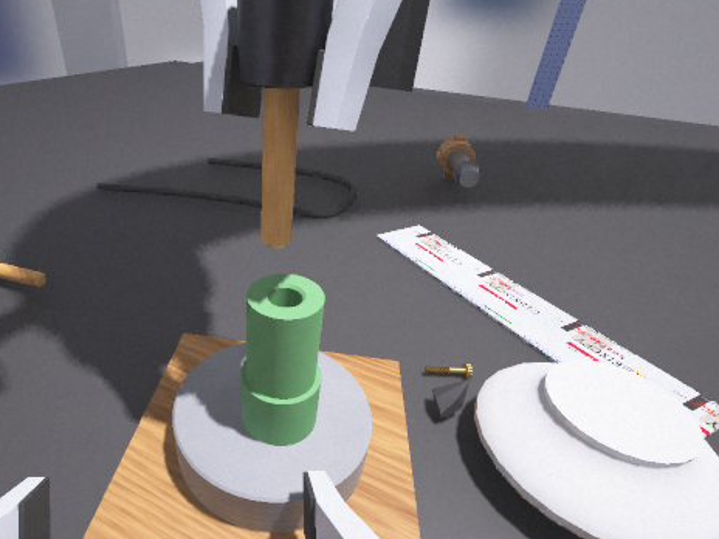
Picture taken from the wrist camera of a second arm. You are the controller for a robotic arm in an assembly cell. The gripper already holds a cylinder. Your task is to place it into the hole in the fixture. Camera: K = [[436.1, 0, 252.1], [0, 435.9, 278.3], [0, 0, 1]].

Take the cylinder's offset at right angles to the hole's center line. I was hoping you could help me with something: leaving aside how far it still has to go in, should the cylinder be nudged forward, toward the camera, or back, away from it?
forward
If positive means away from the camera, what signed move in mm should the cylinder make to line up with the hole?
-5.7 mm
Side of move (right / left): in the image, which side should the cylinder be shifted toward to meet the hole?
Right
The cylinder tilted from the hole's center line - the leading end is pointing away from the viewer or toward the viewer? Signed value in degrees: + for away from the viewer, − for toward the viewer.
0.0
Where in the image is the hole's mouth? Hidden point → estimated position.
(285, 295)
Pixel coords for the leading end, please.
(275, 243)
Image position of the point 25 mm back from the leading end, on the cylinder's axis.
(279, 159)
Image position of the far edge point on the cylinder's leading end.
(276, 238)
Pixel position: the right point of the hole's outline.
(302, 295)
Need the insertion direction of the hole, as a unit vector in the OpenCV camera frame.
[0.00, 0.83, 0.55]
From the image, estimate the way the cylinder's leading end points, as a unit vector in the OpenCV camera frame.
[0.00, 0.83, 0.55]
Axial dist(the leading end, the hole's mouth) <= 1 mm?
no
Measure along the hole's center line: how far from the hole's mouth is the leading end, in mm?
14.3 mm
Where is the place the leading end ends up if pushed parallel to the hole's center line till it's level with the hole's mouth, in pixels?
(274, 283)
